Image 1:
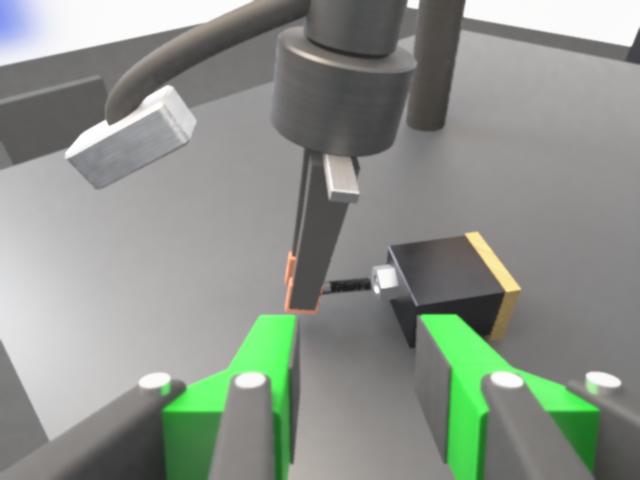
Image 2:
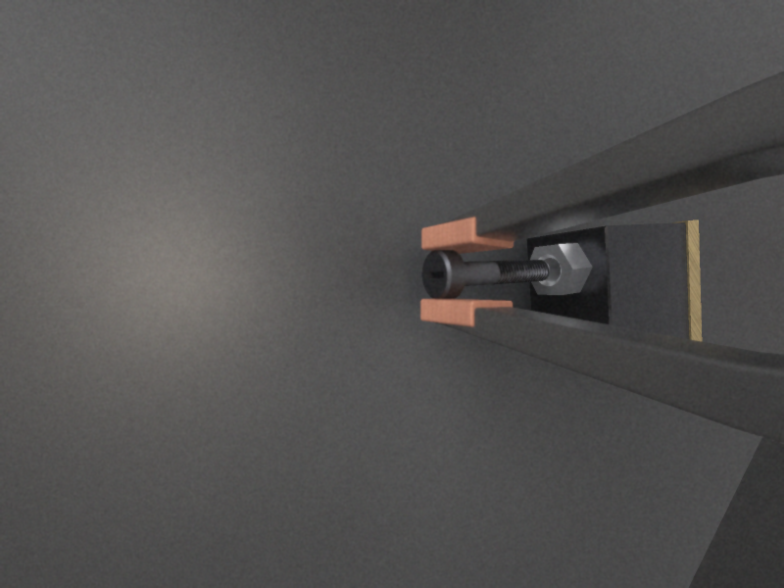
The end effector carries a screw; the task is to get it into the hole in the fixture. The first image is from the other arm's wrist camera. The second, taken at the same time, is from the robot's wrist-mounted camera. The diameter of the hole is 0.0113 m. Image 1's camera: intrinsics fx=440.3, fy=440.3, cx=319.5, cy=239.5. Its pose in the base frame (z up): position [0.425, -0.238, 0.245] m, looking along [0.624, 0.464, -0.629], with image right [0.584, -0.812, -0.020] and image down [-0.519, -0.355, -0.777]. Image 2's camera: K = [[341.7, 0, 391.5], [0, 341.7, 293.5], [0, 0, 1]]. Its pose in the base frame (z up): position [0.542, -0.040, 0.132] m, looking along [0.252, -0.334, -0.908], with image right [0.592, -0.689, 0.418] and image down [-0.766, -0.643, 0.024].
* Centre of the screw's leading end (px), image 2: (541, 270)
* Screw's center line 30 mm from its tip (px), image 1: (329, 287)
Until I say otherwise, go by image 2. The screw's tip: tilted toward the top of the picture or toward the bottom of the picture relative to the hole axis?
Down
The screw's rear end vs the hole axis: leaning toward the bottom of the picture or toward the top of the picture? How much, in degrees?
Up, 2.7 deg
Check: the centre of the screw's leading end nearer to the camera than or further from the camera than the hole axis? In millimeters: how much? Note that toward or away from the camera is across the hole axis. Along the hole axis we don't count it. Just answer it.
Nearer, 0.5 mm
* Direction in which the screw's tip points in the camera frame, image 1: [0.99, -0.07, 0.11]
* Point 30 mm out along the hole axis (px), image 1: (335, 289)
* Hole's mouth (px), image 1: (376, 283)
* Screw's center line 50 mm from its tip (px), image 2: (450, 274)
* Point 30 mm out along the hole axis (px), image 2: (496, 276)
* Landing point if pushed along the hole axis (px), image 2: (548, 269)
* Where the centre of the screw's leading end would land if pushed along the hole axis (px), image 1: (376, 283)
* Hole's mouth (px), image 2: (547, 270)
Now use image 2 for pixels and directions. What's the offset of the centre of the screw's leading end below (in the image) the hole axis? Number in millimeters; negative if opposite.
-0.3
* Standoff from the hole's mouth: 4.4 mm
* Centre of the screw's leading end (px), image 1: (370, 283)
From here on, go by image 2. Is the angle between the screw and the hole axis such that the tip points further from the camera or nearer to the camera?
Further
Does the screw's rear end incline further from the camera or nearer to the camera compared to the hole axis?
Nearer
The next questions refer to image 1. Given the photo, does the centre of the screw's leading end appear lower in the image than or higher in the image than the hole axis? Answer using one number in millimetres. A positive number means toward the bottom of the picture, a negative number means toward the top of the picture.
-0.5
